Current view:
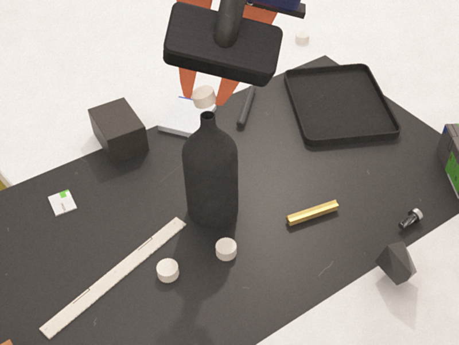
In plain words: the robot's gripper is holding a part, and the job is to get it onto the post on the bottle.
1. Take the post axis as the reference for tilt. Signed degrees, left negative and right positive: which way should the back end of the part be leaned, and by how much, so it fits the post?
+14°
